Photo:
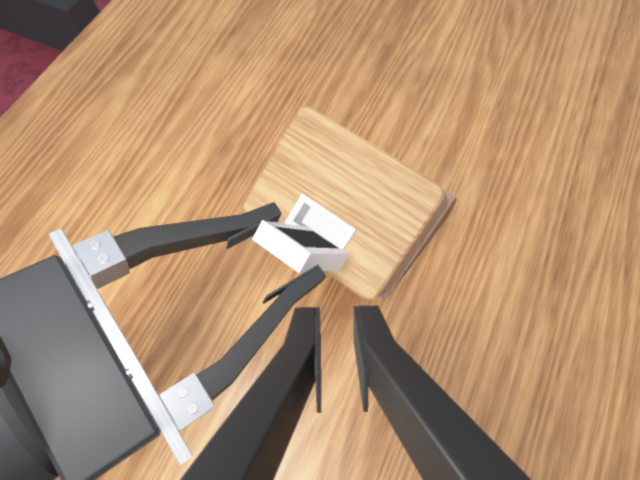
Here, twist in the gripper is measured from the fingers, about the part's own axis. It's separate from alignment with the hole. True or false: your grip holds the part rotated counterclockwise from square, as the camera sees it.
True

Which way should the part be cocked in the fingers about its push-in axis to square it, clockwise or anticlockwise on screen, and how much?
clockwise, 22°

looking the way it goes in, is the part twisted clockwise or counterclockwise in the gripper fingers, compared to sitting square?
counterclockwise

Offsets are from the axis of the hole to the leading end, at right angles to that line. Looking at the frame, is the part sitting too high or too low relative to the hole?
Too low

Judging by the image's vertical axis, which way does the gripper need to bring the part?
Up

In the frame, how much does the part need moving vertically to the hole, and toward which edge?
14.2 mm, toward the top edge

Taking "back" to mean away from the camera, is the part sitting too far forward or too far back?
too far forward

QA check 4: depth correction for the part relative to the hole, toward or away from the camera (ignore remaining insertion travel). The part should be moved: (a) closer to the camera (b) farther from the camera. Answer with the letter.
b

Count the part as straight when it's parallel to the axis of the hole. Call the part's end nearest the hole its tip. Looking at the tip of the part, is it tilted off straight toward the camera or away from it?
Toward

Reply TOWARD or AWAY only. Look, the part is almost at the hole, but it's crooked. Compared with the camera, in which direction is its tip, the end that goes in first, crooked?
TOWARD

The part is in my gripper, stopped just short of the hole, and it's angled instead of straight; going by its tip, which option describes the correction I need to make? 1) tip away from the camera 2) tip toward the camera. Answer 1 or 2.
1

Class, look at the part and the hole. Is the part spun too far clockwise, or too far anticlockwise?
anticlockwise

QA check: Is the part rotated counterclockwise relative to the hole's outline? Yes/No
Yes
